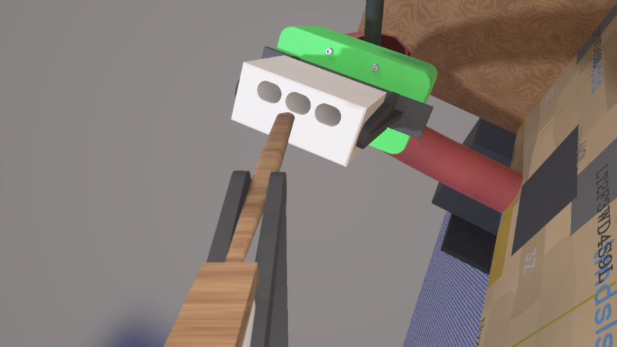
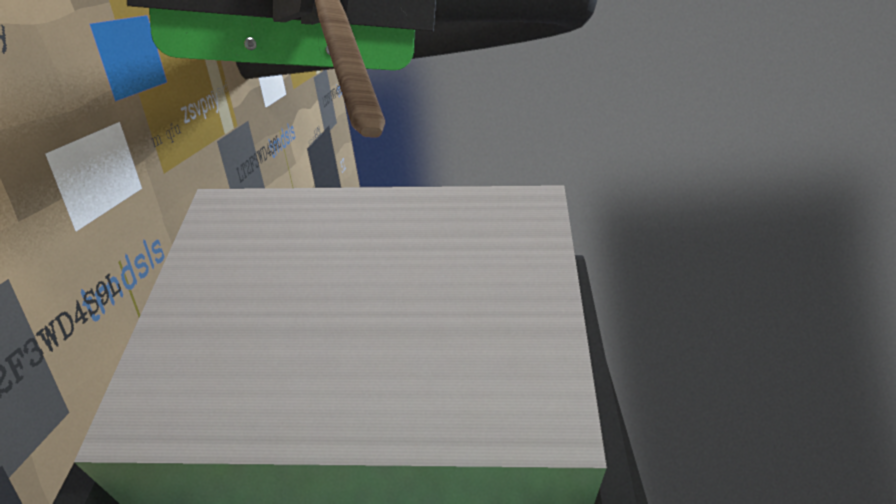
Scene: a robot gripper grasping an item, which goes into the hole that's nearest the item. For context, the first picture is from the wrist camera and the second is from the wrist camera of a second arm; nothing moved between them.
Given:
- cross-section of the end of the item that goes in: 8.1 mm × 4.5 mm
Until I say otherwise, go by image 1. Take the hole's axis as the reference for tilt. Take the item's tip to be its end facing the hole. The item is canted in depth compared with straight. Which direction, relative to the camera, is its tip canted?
Away from the camera
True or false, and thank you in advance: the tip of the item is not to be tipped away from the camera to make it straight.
True
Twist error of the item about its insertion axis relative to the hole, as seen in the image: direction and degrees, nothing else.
counterclockwise 18°
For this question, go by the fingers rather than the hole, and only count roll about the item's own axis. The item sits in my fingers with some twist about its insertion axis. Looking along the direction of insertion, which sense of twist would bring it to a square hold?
Clockwise
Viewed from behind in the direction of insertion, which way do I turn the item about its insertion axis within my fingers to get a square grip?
Clockwise
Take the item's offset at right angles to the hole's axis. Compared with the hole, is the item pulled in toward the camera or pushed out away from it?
Pulled in
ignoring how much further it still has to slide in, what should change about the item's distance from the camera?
make it farther
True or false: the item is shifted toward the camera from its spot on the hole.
True
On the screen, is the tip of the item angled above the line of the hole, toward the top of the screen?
Yes
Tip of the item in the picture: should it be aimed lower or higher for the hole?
lower
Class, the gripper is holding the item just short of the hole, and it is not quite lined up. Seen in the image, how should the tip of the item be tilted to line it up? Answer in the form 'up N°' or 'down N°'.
down 11°
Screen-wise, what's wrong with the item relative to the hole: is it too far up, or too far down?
It's too far down on the screen.
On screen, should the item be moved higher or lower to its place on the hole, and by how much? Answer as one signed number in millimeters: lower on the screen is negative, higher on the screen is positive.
+3 mm
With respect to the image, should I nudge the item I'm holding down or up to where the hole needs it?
up
